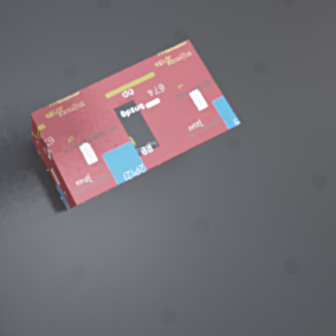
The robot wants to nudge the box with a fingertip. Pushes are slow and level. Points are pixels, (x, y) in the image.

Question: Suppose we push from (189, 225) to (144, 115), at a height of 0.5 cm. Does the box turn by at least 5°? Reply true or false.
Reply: true
